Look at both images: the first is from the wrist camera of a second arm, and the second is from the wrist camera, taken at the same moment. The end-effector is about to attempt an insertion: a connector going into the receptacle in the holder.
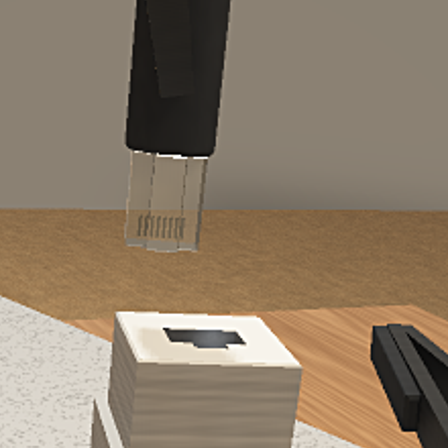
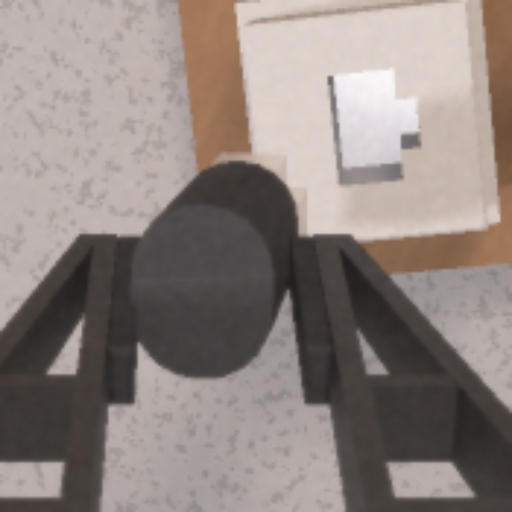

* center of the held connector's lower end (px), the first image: [160, 244]
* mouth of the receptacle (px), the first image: [204, 336]
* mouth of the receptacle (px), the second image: [365, 128]
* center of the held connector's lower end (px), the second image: [253, 209]
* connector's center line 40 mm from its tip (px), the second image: [204, 288]
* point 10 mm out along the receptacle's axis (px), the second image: [363, 138]
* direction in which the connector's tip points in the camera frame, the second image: [0.14, -0.19, 0.97]
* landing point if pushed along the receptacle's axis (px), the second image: [262, 193]
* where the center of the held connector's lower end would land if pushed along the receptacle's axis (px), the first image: [154, 312]

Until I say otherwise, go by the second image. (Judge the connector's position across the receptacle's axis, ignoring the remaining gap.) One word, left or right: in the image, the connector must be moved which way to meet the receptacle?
right

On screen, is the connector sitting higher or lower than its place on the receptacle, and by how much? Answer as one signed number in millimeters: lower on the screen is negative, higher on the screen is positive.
-7.3 mm

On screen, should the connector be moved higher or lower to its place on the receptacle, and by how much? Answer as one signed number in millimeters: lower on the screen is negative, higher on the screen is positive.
+7.3 mm

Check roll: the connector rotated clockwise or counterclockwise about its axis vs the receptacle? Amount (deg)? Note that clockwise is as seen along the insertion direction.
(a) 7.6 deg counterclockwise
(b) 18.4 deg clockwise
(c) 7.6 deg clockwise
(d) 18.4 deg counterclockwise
c

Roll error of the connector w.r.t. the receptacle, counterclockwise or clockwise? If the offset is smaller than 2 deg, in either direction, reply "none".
clockwise
